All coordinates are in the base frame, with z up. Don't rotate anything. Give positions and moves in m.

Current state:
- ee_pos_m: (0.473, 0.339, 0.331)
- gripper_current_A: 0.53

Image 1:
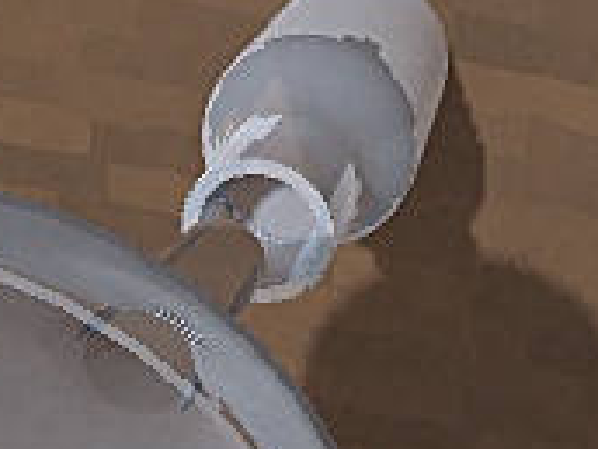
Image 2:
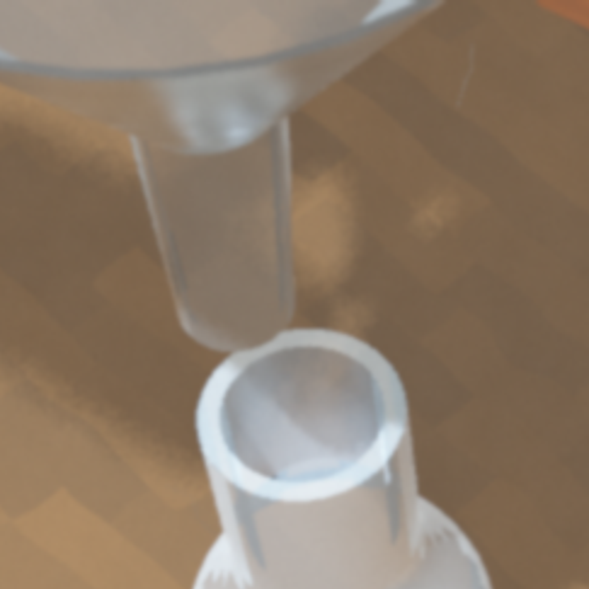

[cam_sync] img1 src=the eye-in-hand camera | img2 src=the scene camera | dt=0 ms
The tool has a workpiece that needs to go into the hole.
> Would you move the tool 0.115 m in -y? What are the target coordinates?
(0.473, 0.224, 0.331)

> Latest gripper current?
0.53 A
